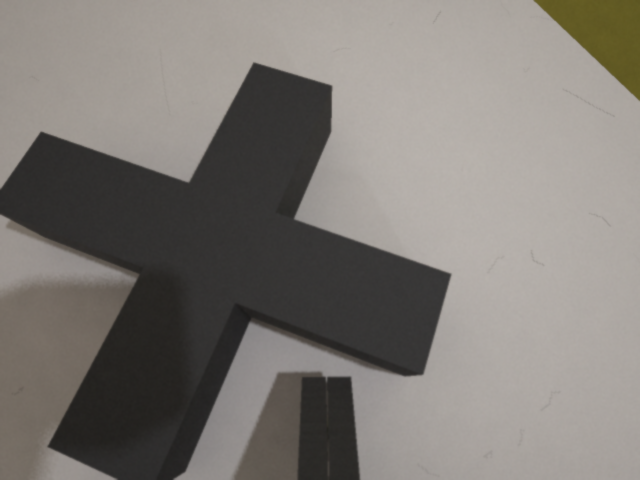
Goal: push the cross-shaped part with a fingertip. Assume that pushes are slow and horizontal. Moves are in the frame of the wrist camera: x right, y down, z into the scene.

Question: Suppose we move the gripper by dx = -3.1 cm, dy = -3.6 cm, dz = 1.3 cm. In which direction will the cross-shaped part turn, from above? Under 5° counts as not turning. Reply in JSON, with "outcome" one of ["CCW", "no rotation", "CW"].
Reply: {"outcome": "no rotation"}

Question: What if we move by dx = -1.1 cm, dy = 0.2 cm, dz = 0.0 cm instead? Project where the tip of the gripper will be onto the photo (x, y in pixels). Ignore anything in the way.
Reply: (284, 410)

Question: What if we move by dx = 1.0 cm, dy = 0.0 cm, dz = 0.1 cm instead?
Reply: (366, 402)

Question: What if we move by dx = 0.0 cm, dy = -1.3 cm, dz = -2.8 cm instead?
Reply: (329, 397)

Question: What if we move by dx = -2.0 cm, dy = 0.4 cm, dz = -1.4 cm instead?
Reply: (238, 449)
